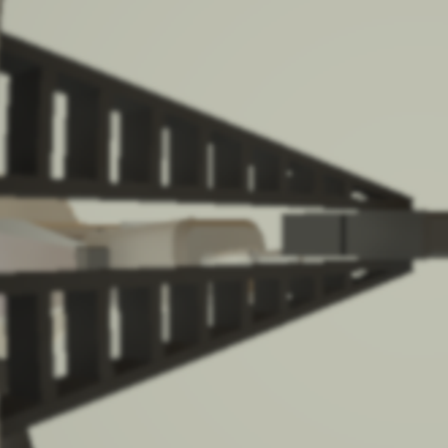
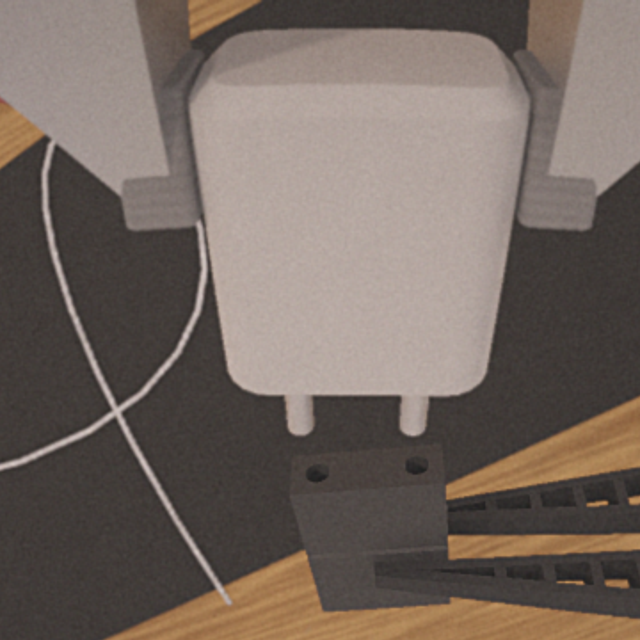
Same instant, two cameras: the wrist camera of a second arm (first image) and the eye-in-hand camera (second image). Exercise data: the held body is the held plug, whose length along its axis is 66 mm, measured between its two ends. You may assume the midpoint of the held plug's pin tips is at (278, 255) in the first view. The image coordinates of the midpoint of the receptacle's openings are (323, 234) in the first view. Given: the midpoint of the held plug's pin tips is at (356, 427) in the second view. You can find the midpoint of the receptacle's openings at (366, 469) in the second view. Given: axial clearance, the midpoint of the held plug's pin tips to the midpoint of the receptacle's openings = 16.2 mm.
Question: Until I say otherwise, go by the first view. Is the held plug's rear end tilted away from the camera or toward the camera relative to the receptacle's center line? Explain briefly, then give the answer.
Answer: Tip at (278, 255)
30 mm back along its center line: (198, 263)
If it were straight, that would be at (207, 253)
The difference has a component of 9.8 px toward the camera
At about 2.69 px/mm, that's 9.8 / 2.69 = 3.6 mm
Its rear end leans asin(3.6 / 30) = 7° that way, so its tip points away from the camera
Final answer: Toward
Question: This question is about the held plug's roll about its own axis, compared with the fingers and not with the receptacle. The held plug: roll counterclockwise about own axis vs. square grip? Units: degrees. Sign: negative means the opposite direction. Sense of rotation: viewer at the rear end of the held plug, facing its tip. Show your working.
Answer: Across its tip, its midline runs from (278, 247) to (279, 263)
Square in the fingers, that would run from (278, 247) to (279, 263)
So it's rolled about 0°
Final answer: 0
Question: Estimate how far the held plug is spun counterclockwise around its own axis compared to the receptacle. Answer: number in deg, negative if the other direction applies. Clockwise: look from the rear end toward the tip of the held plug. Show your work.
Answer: Across its tip, its midline runs from (278, 247) to (279, 263)
Matched to the receptacle, that would run from (278, 247) to (279, 263)
So it's rolled about 0°
Final answer: 0
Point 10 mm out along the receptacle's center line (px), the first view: (295, 234)
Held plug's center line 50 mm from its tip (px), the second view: (358, 167)
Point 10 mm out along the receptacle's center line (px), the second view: (360, 431)
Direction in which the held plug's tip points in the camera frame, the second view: [-0.01, 0.57, 0.82]
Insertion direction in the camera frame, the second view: [0.12, 0.64, 0.76]
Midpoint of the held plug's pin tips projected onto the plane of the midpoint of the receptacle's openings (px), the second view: (367, 490)
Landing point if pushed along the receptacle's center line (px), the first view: (323, 256)
